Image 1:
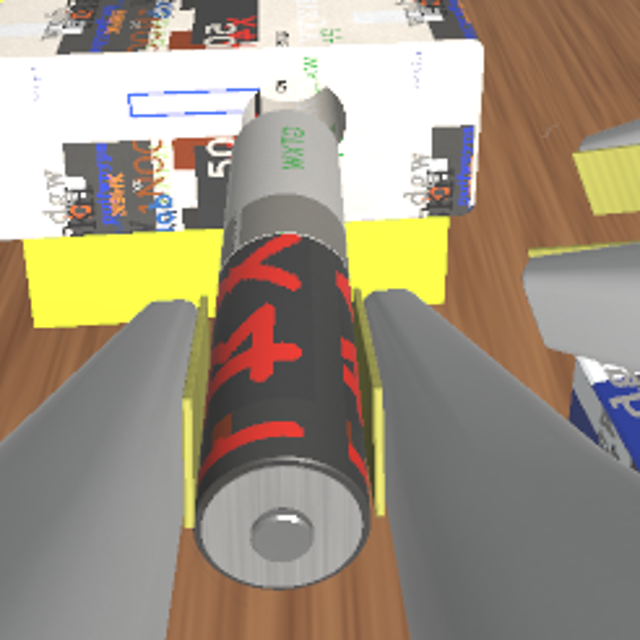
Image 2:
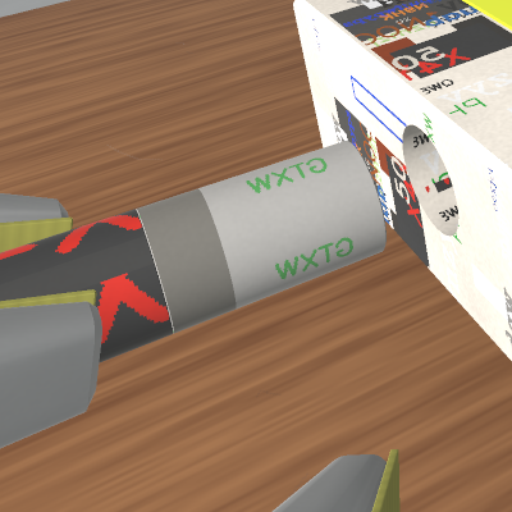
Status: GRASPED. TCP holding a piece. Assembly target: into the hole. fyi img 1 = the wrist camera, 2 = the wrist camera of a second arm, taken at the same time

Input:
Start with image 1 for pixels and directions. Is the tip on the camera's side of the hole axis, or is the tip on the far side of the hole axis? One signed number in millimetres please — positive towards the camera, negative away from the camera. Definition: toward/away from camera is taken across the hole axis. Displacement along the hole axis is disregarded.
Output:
0.9
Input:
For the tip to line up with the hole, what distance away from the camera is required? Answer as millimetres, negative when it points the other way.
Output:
0.9
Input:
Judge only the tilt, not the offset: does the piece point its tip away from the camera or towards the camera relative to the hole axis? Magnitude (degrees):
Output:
2 degrees away
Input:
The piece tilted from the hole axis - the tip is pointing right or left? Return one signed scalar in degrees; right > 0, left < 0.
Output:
2
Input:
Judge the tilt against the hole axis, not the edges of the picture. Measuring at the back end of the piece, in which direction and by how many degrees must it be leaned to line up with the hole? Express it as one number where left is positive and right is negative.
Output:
-2°
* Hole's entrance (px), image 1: [294, 123]
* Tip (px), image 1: [285, 155]
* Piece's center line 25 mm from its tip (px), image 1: [284, 257]
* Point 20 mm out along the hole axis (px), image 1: [299, 195]
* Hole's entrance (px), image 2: [429, 180]
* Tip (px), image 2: [364, 195]
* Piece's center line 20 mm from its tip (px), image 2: [235, 241]
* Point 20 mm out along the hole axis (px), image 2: [311, 230]
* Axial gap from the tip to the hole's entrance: 10.3 mm
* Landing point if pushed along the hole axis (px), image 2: [423, 171]
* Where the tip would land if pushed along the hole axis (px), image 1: [283, 120]
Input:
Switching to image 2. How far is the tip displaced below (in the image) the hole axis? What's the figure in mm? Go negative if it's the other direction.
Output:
-1.8
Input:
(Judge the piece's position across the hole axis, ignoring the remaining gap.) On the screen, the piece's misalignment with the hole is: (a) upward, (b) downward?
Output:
(a) upward
